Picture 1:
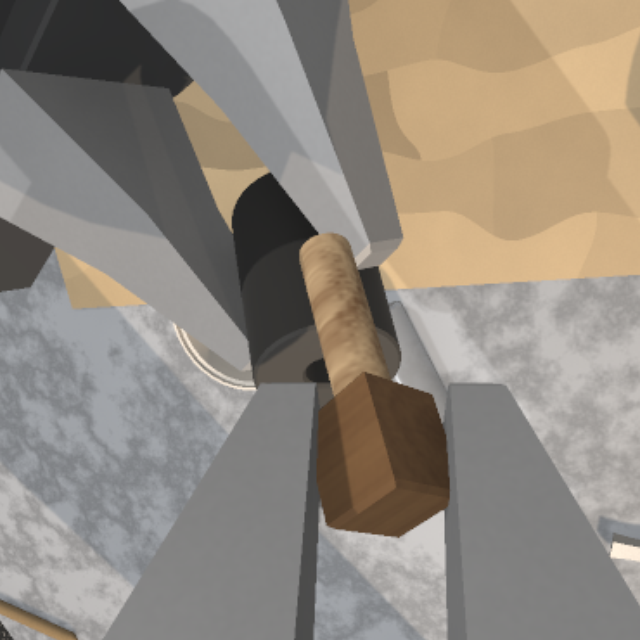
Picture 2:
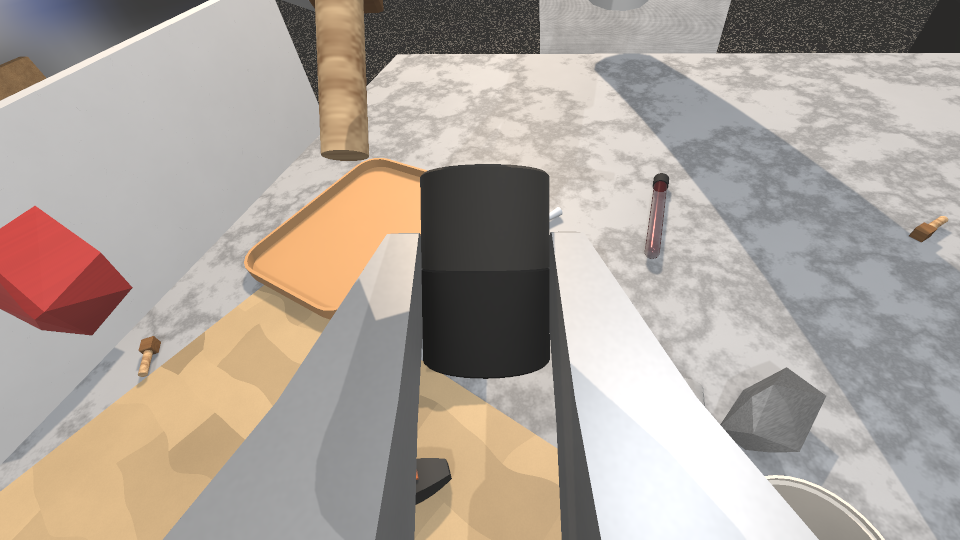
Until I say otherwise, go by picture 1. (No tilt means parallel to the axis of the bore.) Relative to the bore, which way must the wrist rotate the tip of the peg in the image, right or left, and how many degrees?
Right, 2 degrees
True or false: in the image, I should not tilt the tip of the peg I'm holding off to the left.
True
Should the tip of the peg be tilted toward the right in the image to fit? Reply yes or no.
yes
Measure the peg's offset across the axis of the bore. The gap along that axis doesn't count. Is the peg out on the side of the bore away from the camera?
No
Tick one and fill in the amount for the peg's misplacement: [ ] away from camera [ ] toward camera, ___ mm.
Toward camera, 21.0 mm
